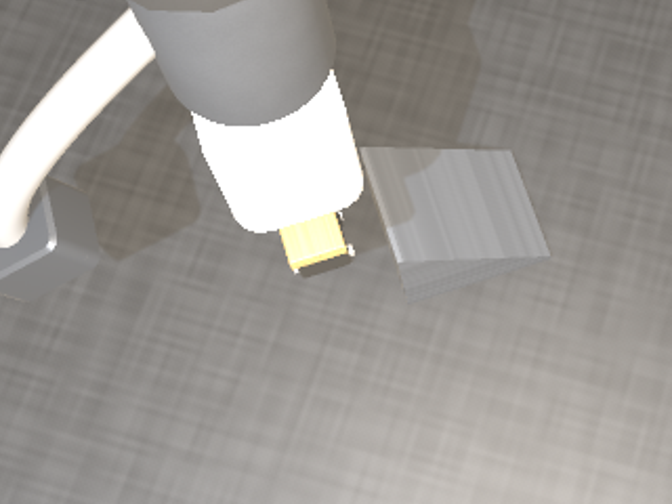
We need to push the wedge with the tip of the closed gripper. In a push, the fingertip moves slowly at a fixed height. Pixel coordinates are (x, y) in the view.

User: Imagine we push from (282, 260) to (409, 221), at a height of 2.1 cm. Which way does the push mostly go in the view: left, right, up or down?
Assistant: right

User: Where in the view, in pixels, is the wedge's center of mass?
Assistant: (437, 218)

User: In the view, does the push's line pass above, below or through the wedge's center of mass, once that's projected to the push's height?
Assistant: Through it

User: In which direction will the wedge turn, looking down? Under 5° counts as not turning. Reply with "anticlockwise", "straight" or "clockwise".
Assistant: straight
